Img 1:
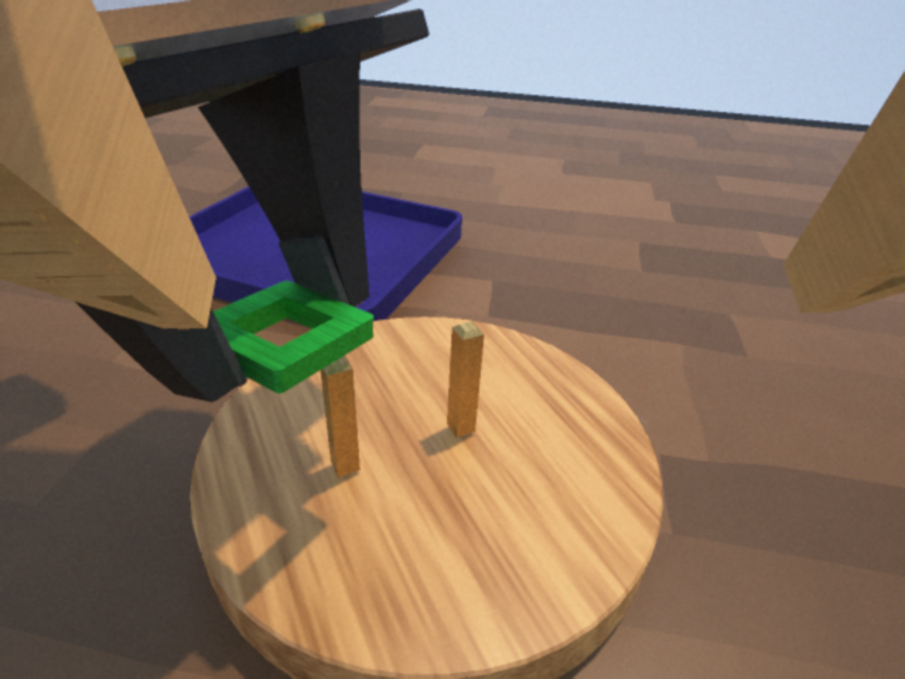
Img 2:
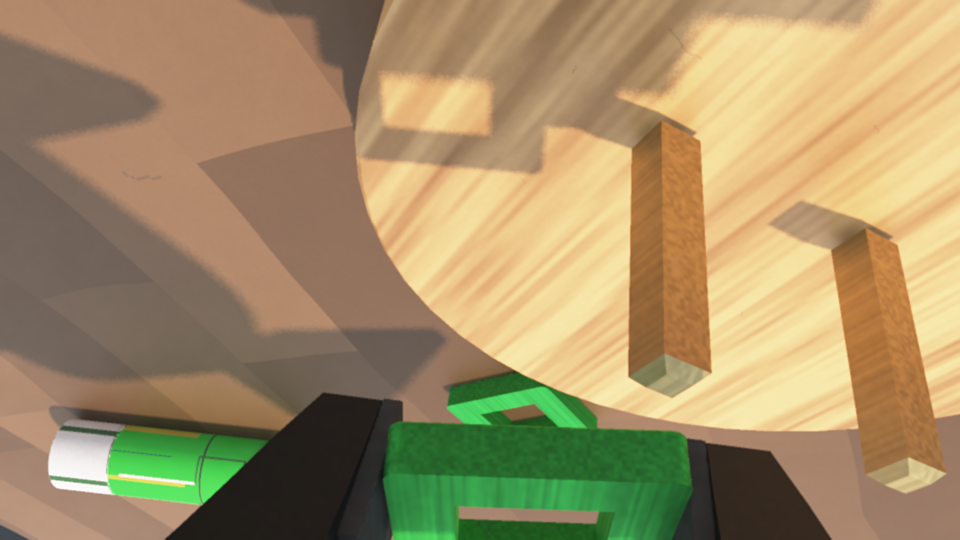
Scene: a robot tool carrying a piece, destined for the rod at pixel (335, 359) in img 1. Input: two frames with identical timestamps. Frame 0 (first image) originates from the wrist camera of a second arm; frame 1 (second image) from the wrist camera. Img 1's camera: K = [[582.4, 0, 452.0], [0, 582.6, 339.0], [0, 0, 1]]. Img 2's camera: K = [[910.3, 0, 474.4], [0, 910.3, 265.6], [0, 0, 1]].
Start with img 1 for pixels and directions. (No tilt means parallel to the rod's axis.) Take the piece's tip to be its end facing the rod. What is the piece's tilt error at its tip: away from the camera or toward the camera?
The tip is off by 4° toward the camera.
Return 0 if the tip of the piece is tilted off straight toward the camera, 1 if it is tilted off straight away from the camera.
0
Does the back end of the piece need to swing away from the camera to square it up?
No
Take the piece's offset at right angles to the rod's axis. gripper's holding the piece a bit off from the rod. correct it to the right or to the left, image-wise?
to the right
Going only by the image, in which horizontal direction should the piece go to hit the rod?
Rightward
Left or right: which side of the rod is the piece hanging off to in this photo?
left
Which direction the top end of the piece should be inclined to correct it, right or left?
It should be inclined to the left.
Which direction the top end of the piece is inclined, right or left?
It is inclined to the right.
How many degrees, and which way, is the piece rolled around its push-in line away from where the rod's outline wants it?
29° counterclockwise.
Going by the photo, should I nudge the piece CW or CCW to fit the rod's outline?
Nudge it 29° CW.
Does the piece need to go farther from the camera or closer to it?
Farther from the camera, by 9 mm.
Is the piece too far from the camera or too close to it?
Too close to the camera, by 9 mm.
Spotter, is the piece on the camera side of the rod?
Yes
